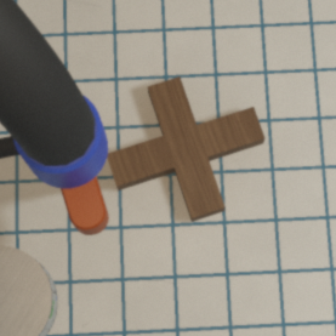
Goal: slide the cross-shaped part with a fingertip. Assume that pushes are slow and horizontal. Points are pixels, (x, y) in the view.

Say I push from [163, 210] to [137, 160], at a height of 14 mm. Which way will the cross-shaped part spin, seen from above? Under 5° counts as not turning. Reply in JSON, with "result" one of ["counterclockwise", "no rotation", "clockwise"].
{"result": "clockwise"}
